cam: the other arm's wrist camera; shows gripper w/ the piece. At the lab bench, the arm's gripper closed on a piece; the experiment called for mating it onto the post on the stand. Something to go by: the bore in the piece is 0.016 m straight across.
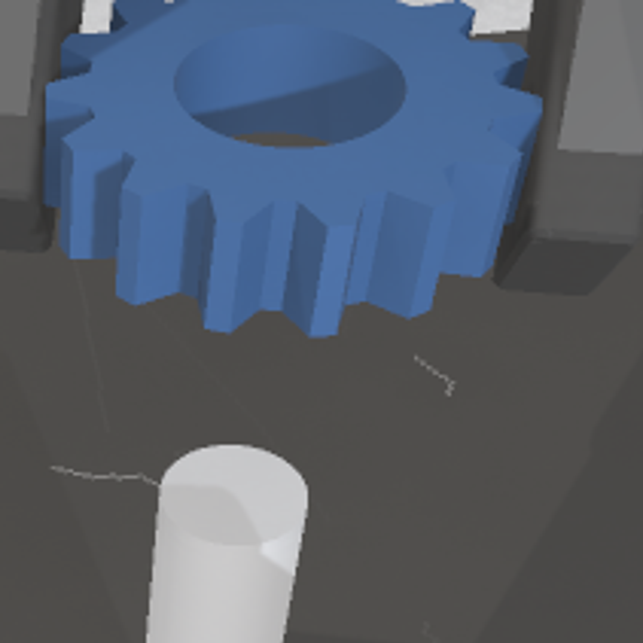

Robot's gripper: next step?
It's lined up and straight, so guide it straight on.
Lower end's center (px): (273, 192)
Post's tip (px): (233, 494)
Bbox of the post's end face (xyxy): [159, 444, 308, 546]
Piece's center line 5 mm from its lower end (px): (282, 131)
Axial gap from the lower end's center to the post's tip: 29.4 mm
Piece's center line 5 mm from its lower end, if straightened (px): (282, 131)
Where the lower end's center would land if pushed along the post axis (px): (234, 485)
